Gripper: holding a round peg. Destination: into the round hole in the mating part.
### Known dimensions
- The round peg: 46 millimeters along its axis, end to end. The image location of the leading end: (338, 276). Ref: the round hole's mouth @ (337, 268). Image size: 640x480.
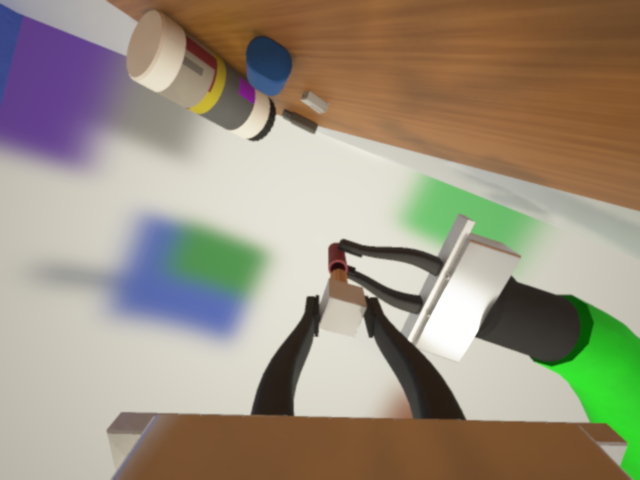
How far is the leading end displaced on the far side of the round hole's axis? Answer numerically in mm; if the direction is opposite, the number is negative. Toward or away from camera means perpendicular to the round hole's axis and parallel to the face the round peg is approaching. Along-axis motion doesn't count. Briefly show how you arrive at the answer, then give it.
Leading end at (338, 276), round hole at (337, 268)
Gap along the axis ≈ 20.7 mm
Pushed straight in, it lands at (337, 262)
Its miss has a component of 6.4 px closer to the camera
Scale that way ≈ 1.25 px/mm
Offset = 6.4 / 1.25 = 5.1 mm
Final answer: -5.1
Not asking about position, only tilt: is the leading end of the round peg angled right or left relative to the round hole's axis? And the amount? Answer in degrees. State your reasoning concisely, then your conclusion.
Leading end at (338, 276)
30 mm back along its center line: (340, 300)
If it were straight, that would be at (340, 301)
The difference has a component of 0.3 px left
At about 1.82 px/mm, that's 0.3 / 1.82 = 0.2 mm
Its tail end leans asin(0.2 / 30) = 0° that way
Final answer: 0°
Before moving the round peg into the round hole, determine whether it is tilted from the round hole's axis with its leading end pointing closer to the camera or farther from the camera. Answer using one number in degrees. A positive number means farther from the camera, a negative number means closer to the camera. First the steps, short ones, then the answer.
If it were straight, the round peg would be seen about 28° from end-on
It's seen about 27° from end-on
Its tail end leans 28 - 27 = 1° closer to the camera, so its leading end points farther from the camera
Final answer: 1
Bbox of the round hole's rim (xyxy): [330, 261, 345, 275]
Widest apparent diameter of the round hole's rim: 16 px
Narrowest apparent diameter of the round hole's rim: 14 px
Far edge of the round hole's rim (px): (338, 275)
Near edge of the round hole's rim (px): (337, 261)
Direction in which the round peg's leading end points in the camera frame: [0.02, -0.33, 0.94]
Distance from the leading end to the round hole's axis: 5.1 mm
